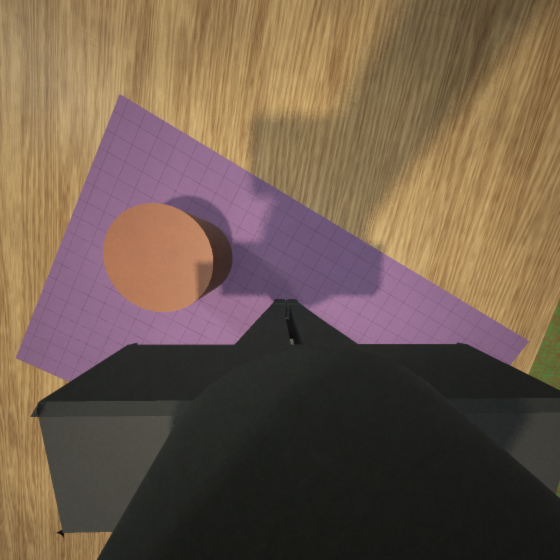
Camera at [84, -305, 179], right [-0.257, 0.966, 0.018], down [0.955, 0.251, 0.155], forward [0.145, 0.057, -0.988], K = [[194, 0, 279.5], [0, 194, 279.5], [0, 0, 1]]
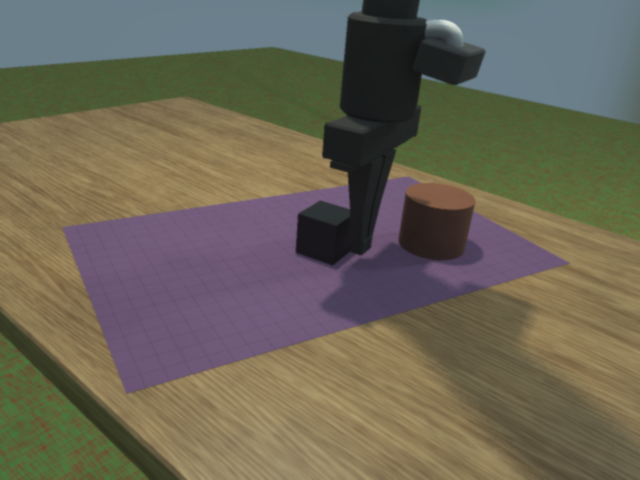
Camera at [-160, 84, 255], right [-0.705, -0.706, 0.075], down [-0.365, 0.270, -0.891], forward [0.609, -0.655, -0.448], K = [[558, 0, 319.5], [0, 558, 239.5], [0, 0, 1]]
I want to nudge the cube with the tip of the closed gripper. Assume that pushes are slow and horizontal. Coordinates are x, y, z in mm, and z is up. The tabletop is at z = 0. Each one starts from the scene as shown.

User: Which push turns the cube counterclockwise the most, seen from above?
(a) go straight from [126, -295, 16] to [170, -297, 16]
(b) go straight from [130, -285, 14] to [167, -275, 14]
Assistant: (a)

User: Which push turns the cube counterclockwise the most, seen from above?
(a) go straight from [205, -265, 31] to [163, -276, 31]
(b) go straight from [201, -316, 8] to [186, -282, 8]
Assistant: (b)

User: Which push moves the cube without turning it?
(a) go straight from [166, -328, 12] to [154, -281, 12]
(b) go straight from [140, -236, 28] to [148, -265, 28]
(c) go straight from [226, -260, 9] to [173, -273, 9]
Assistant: (c)

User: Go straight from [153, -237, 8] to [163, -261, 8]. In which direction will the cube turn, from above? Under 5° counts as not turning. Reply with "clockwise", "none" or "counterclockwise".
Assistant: none
